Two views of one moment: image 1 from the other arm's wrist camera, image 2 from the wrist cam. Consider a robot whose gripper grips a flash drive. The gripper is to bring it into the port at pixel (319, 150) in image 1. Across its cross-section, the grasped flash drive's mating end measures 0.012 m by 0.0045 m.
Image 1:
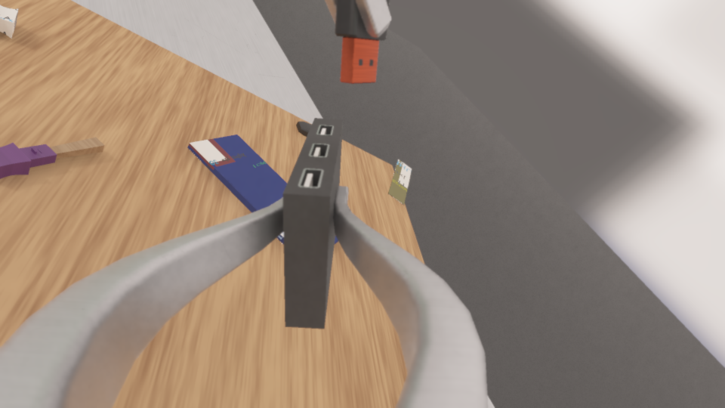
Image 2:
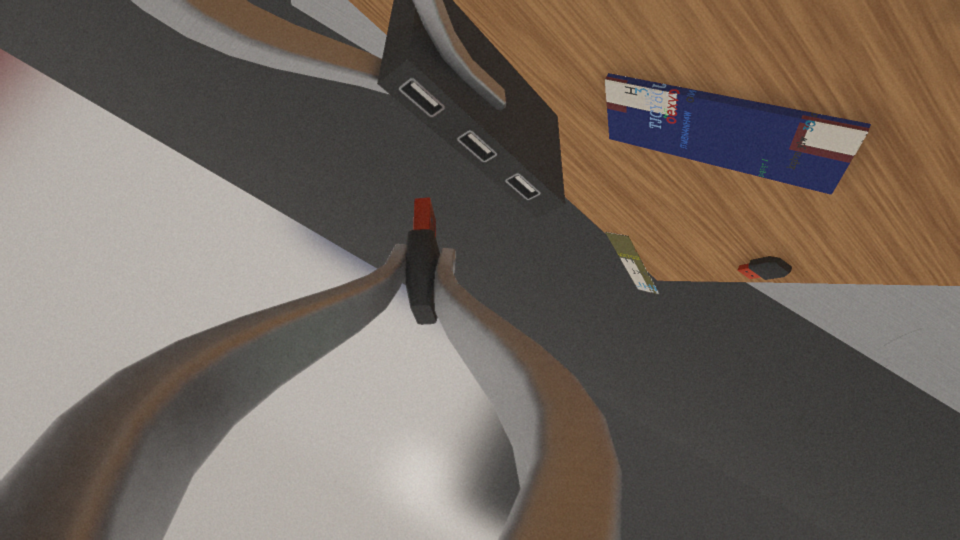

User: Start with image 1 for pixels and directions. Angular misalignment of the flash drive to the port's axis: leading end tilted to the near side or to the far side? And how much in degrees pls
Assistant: 5° to the near side

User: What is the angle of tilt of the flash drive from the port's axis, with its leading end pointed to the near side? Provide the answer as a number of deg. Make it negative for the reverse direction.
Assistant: 5

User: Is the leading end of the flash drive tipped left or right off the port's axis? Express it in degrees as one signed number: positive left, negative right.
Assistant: 0

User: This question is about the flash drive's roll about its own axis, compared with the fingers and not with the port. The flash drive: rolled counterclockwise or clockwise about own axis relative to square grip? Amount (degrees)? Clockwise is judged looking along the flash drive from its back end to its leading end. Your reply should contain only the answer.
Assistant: 8° counterclockwise

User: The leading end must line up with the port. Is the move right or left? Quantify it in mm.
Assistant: 11.2 mm left

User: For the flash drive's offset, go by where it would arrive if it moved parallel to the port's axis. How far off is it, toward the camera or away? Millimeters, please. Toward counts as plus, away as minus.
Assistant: +9.1 mm

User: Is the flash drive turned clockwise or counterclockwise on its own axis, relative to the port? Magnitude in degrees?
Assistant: 36° clockwise

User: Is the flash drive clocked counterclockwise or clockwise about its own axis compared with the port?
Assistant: clockwise
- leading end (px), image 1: [358, 82]
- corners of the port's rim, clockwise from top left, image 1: [314, 143], [328, 144], [325, 156], [310, 155]
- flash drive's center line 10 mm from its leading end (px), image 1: [360, 45]
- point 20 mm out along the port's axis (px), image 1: [321, 90]
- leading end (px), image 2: [425, 209]
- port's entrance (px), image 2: [477, 146]
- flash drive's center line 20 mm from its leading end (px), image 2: [424, 270]
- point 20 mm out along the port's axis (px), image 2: [475, 195]
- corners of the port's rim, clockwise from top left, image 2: [458, 139], [470, 131], [495, 154], [484, 161]
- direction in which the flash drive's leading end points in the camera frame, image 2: [-0.04, -0.87, 0.48]
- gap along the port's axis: 24.9 mm
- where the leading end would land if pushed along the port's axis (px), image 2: [431, 148]
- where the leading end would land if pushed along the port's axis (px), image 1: [352, 161]

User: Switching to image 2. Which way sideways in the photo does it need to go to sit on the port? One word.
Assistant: right

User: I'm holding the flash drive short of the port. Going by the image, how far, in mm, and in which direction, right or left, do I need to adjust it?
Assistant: 14.3 mm, right

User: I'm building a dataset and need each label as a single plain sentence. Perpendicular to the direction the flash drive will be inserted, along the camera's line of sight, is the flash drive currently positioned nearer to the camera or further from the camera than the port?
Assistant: It is positioned further from the camera.

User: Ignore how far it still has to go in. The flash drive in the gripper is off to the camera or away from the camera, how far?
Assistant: Away from the camera, 2.2 mm.
